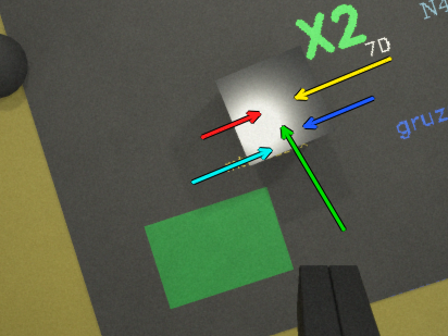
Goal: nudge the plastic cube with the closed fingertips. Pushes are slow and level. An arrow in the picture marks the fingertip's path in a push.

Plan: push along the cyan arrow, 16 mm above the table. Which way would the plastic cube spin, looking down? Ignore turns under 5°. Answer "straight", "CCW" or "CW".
CCW
